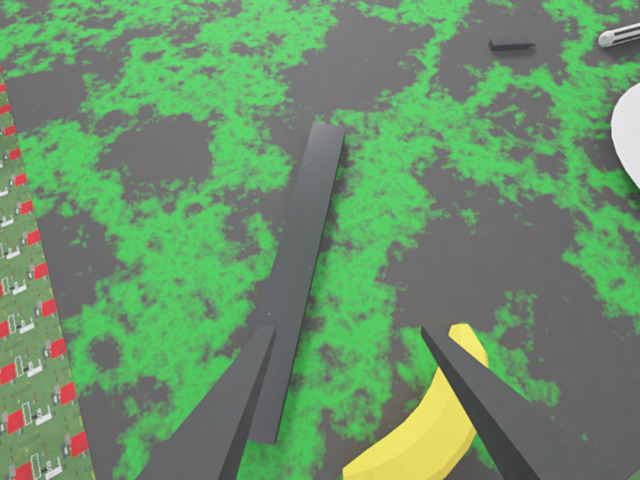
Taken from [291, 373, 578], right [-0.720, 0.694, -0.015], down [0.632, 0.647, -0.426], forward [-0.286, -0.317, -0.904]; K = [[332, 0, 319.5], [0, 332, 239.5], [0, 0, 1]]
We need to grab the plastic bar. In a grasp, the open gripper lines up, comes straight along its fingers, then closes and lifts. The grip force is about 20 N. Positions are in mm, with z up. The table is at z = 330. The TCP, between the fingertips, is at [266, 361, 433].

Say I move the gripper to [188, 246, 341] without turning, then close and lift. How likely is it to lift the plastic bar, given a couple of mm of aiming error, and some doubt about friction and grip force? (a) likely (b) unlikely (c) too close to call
c
